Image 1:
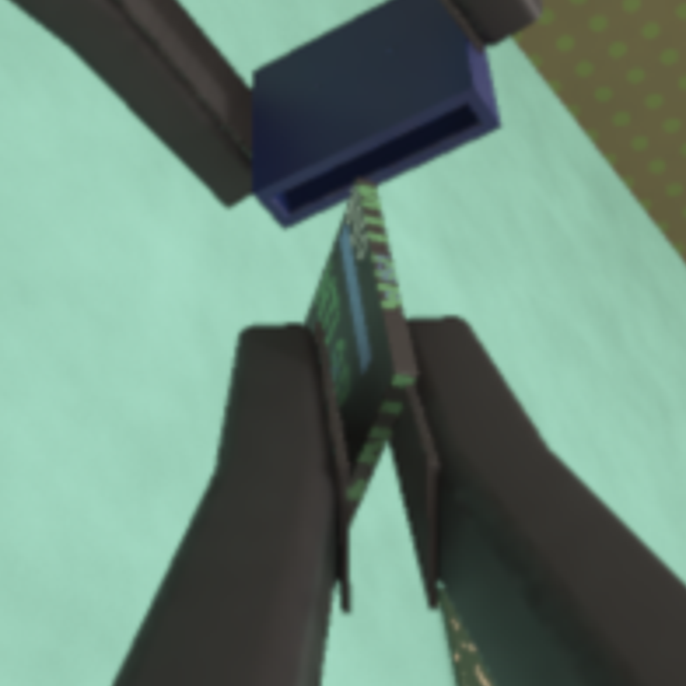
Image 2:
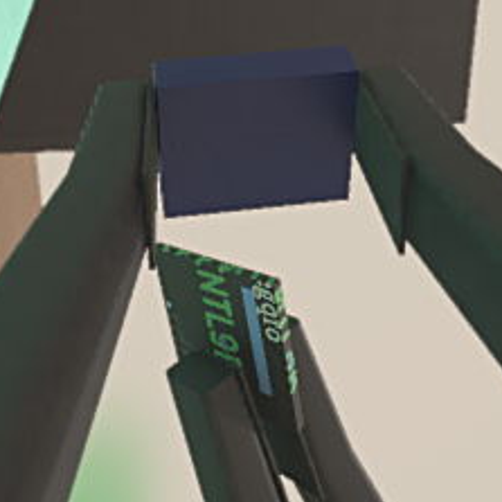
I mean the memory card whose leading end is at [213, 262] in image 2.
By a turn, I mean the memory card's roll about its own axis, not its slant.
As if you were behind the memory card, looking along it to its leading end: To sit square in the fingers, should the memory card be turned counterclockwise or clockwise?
counterclockwise
